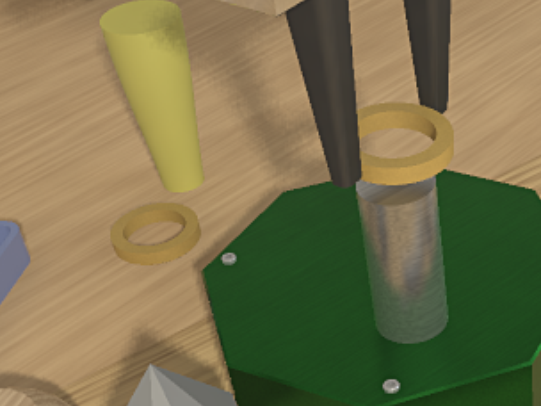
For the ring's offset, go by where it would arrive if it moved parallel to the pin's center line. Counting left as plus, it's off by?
-0.7 mm
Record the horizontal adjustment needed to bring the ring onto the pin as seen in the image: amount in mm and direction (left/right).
0.7 mm left
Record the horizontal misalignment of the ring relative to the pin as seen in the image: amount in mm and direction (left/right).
0.7 mm right
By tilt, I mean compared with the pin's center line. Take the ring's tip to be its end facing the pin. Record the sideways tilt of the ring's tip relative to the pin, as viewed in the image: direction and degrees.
Left, 3°
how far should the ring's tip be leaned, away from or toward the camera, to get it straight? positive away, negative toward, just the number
-2°
